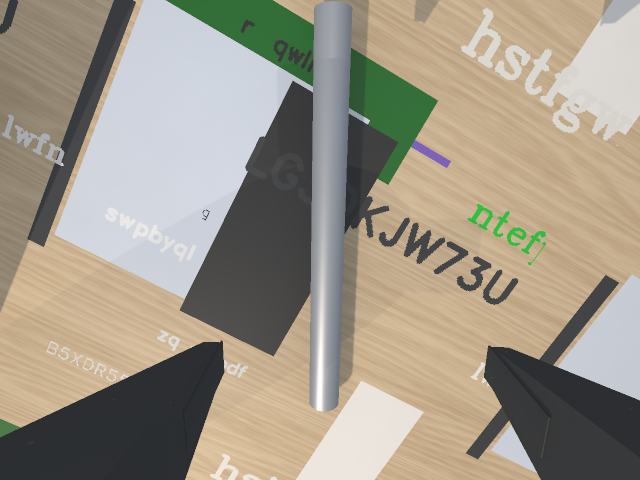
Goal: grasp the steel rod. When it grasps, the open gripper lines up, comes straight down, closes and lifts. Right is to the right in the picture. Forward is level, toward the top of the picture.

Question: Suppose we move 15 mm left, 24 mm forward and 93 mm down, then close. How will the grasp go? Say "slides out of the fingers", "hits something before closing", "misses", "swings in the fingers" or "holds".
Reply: holds

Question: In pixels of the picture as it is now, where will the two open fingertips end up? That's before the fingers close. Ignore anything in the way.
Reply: [240, 218] and [386, 221]

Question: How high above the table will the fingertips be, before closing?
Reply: 8 mm
